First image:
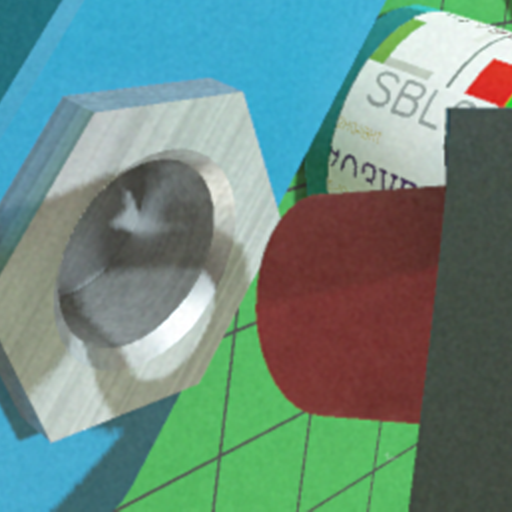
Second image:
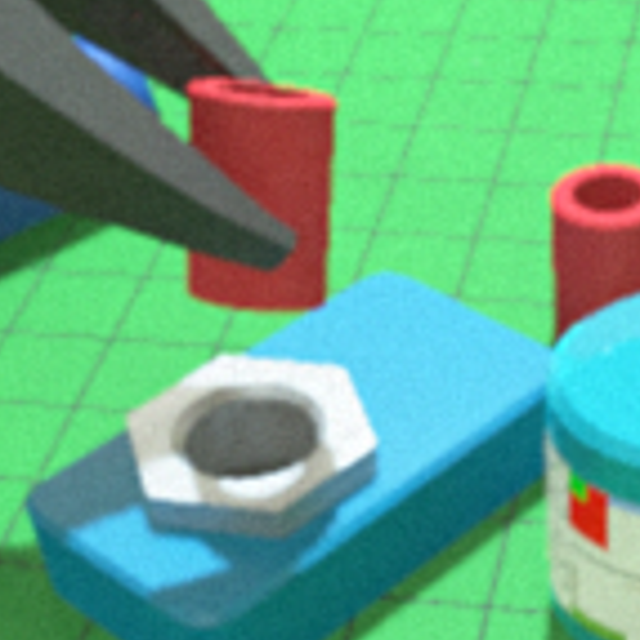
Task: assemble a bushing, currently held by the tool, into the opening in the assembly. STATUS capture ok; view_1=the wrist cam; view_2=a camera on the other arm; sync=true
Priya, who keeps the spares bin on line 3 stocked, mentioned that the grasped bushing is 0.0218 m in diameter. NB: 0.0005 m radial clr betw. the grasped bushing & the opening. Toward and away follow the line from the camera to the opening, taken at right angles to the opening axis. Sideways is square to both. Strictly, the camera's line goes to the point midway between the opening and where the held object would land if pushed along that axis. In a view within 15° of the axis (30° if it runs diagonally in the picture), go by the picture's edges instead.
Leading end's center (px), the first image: (326, 301)
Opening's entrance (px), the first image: (151, 259)
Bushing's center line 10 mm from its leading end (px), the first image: (405, 302)
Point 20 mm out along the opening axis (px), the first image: (273, 335)
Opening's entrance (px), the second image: (249, 429)
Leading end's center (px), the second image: (257, 296)
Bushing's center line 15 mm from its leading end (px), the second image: (260, 195)
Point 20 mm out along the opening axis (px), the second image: (228, 326)
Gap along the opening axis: 23.1 mm
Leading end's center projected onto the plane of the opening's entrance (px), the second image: (279, 417)
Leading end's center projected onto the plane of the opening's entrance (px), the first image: (182, 219)
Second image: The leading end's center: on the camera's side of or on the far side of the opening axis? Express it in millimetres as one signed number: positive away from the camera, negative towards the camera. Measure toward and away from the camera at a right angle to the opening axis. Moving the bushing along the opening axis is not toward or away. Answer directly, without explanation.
2.1
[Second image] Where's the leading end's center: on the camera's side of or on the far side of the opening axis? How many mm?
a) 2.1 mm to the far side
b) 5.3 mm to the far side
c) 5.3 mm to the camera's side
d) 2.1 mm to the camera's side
a
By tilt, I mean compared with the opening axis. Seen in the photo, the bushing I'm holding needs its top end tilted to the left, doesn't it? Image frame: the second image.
Yes
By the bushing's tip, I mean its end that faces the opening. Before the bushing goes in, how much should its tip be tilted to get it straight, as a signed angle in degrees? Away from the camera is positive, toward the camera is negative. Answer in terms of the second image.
+20°
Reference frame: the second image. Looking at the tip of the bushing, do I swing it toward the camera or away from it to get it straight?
Away
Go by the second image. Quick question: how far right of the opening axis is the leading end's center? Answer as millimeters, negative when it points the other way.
5.3
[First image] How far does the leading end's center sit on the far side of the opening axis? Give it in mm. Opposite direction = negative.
1.1
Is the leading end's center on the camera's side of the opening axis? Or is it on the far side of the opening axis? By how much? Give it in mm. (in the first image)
1.1 mm to the far side
